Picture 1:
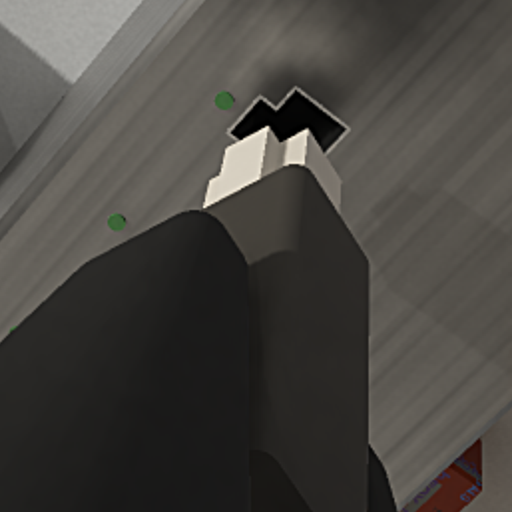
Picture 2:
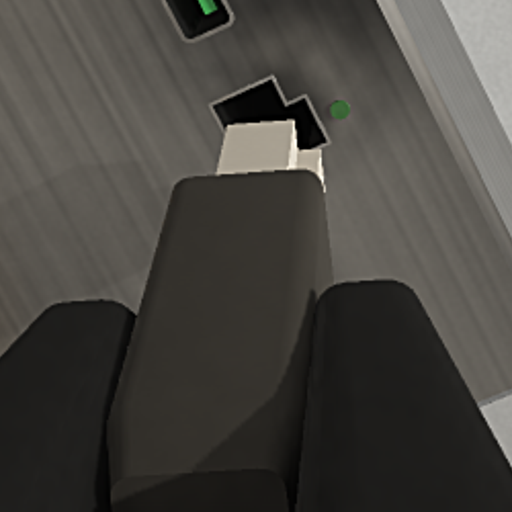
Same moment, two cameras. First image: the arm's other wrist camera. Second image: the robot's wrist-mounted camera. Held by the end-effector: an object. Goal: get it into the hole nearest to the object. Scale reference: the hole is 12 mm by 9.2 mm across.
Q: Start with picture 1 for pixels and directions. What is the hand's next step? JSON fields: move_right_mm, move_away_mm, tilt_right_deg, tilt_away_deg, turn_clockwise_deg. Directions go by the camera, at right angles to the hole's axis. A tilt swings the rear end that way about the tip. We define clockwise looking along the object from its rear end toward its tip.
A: {"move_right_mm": 0.3, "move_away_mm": 0.7, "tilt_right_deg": -3, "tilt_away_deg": 3, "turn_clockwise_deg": -21}
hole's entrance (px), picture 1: (286, 147)
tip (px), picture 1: (275, 179)
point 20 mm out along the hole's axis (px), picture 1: (262, 245)
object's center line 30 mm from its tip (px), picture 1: (252, 340)
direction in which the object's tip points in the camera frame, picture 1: [0.03, -0.31, 0.95]
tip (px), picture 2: (267, 174)
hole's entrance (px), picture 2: (267, 141)
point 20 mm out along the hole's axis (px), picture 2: (248, 220)
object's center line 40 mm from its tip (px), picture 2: (229, 418)
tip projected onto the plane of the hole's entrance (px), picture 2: (274, 143)
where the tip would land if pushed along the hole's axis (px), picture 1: (285, 140)

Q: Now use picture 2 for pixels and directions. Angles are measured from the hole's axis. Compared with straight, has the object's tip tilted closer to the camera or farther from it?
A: Closer to the camera.

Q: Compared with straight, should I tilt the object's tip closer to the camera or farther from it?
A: Farther from the camera.

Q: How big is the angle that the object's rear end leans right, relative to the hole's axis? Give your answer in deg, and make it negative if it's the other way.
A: 2.0
